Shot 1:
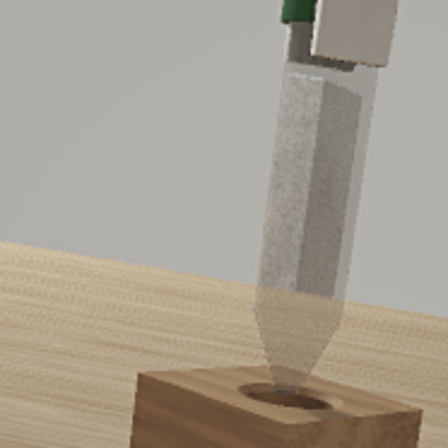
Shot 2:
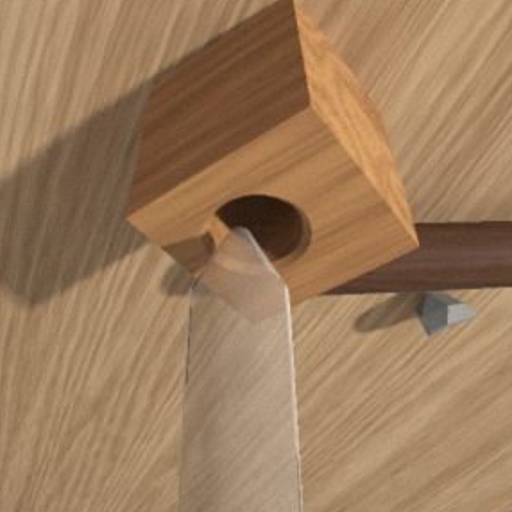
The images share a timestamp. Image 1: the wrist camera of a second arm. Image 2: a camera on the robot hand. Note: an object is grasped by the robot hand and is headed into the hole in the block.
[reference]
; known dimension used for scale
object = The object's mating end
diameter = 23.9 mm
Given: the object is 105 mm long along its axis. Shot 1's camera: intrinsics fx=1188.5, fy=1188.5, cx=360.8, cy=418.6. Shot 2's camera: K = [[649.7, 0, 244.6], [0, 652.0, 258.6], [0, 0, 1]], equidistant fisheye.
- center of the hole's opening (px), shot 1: (290, 395)
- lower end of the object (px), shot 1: (286, 392)
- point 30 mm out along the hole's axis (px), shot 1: (305, 287)
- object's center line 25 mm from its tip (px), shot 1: (299, 300)
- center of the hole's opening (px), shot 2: (256, 236)
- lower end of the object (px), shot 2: (238, 235)
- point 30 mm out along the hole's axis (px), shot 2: (259, 326)
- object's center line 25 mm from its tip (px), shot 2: (238, 310)
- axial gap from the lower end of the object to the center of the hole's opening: 0.002 m
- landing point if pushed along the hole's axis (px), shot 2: (238, 230)
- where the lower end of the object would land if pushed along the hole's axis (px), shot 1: (285, 399)
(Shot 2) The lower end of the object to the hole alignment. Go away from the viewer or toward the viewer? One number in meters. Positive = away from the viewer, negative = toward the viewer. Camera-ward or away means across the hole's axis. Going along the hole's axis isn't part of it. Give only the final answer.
0.002
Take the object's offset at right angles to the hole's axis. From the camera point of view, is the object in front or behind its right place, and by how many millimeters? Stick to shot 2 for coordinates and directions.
In front, 2 mm
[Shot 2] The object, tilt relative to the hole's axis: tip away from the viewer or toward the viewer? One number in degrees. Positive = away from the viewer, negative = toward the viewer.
0
